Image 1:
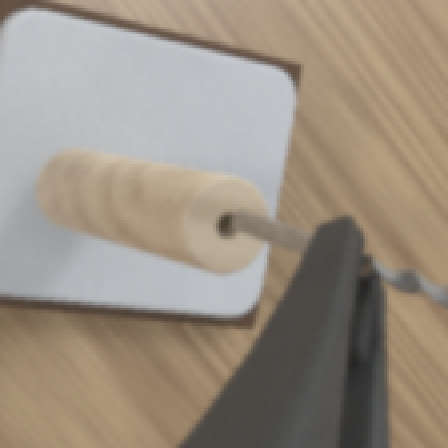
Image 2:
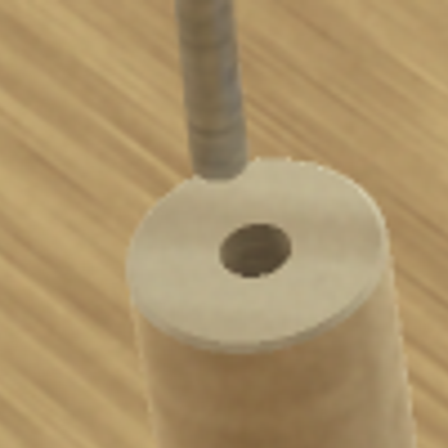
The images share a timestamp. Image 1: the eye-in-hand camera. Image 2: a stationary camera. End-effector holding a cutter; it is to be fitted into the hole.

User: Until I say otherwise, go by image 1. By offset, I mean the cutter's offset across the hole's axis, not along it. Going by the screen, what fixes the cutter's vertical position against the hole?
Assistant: Bring it lower
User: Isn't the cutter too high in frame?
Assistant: Yes
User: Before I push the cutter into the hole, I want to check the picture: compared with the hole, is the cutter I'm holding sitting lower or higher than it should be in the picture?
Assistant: higher
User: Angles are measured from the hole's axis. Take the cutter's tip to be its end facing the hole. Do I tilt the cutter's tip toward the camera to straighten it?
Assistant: No.
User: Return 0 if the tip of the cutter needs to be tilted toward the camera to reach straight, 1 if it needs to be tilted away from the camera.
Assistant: 1
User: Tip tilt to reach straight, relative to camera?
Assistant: 4° away from the camera.
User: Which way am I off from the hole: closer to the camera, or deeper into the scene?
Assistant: Closer to the camera.
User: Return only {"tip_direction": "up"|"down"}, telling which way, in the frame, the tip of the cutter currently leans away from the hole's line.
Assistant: {"tip_direction": "up"}
